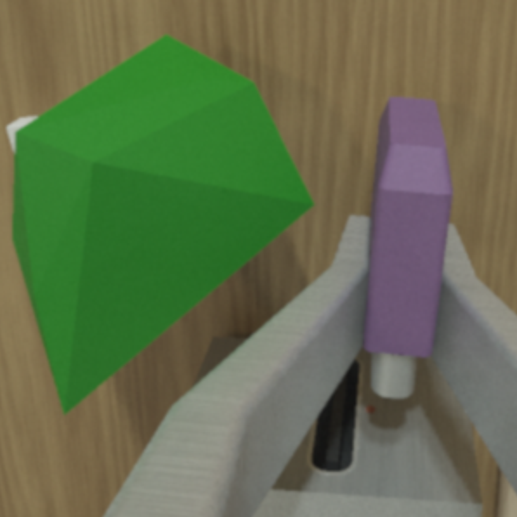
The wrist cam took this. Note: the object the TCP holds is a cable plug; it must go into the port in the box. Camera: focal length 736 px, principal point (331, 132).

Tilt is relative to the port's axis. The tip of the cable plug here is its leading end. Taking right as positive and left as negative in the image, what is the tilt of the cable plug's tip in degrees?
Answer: -3°

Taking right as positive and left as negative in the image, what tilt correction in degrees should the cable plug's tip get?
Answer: 3°

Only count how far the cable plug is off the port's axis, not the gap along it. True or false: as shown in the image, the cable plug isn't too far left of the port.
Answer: True
